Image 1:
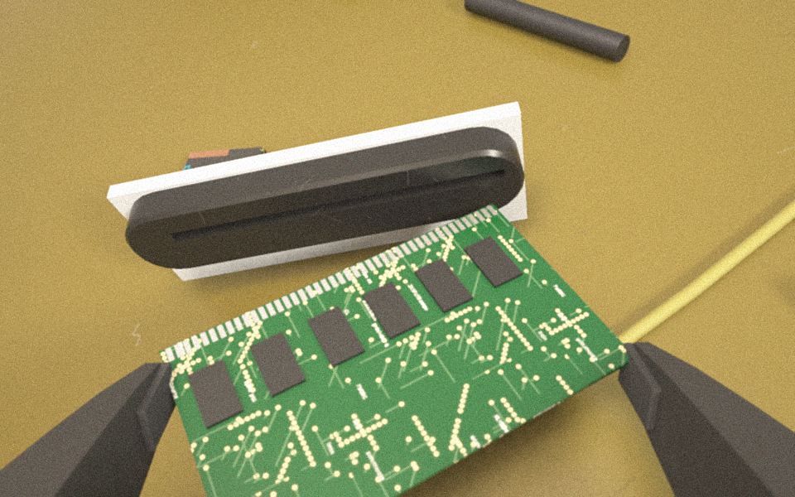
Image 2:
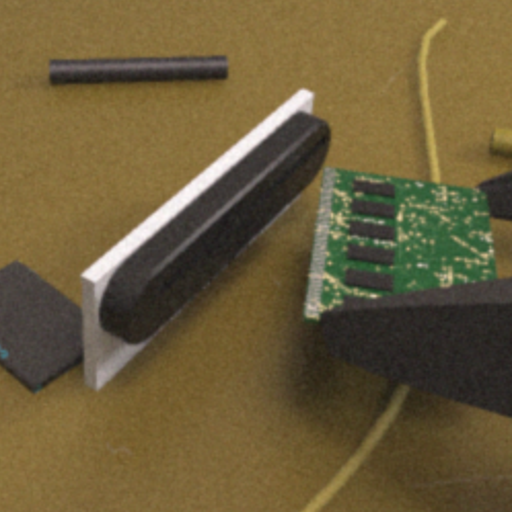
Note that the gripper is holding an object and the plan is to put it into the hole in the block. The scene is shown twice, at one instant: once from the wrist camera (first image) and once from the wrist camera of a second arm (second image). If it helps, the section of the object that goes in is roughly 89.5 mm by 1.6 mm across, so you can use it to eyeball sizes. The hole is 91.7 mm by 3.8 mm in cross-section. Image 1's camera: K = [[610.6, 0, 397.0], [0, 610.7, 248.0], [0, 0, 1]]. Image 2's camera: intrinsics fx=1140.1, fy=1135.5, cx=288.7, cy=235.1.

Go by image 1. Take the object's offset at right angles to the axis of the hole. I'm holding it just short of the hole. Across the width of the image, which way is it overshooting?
To the right.

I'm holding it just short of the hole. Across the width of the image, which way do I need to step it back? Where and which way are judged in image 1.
To the left.

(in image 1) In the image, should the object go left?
Yes

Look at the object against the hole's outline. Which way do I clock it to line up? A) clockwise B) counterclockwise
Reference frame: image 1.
B

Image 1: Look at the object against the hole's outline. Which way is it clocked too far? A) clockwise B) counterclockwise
A

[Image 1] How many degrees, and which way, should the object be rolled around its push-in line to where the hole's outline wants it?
11° counterclockwise.

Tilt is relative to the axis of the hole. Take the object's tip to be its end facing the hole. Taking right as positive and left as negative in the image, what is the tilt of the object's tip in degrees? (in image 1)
-24°

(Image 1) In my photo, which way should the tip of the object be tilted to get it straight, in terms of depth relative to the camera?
Toward the camera

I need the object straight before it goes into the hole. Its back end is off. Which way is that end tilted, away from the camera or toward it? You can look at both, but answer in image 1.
Toward the camera.

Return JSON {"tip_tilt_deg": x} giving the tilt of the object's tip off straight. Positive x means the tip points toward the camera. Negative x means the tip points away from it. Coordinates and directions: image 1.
{"tip_tilt_deg": -7}
